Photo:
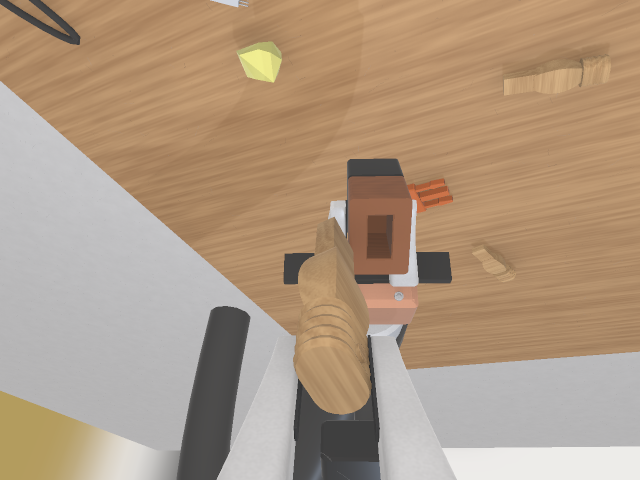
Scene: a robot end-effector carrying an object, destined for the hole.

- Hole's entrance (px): (379, 238)
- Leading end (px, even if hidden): (335, 236)
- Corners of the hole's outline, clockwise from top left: (367, 215), (393, 215), (391, 259), (367, 259)
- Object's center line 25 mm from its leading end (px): (334, 272)
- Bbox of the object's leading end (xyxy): [318, 216, 352, 256]
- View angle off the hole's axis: 27°
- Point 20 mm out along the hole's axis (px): (384, 265)
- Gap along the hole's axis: 0.000 m
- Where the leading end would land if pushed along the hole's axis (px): (335, 236)
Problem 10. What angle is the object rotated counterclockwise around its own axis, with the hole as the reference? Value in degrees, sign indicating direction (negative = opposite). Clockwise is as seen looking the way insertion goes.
+25
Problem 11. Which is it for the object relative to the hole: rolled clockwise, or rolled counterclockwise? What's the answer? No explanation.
Counterclockwise
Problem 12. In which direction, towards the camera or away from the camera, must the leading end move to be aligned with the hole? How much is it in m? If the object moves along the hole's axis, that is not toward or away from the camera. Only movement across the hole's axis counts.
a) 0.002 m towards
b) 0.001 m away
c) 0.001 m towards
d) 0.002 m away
d
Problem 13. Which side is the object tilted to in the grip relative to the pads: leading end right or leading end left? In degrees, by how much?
0°
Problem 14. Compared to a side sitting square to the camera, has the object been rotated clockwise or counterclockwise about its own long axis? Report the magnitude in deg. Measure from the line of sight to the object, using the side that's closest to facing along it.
27° counterclockwise
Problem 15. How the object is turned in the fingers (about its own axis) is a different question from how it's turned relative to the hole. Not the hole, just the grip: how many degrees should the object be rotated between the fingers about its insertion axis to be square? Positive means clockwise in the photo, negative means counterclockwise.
26°
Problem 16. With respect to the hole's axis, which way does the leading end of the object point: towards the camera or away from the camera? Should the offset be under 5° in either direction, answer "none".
none
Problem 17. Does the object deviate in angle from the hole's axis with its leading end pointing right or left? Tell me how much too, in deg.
0°
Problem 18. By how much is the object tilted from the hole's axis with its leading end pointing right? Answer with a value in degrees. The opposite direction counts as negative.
0
